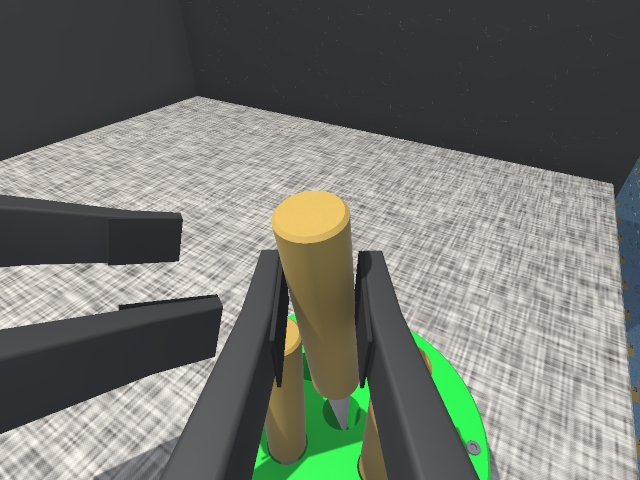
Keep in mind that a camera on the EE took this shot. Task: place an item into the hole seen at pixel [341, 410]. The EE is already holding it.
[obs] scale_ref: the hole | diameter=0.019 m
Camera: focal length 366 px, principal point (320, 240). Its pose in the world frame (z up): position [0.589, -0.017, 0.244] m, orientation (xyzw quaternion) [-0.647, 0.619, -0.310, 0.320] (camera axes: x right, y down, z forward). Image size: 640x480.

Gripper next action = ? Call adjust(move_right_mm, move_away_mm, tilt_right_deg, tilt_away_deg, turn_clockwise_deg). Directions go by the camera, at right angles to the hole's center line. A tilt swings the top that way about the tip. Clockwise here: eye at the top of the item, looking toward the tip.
adjust(-1.8, 11.3, 5, 8, 0)
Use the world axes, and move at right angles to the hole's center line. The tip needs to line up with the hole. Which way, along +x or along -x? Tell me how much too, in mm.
+x, 11.4 mm
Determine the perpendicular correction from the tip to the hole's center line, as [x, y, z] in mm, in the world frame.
[11.4, 0.8, 0.0]
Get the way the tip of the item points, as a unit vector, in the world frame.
[0.12, -0.10, -0.99]
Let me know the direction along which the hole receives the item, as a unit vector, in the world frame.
[0.00, 0.00, -1.00]
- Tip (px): (343, 427)
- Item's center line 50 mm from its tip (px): (336, 378)
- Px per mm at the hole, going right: 2.0
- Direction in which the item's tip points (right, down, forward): [0.10, 0.72, 0.69]
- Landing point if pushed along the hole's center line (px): (343, 434)
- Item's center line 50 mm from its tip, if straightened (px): (349, 363)
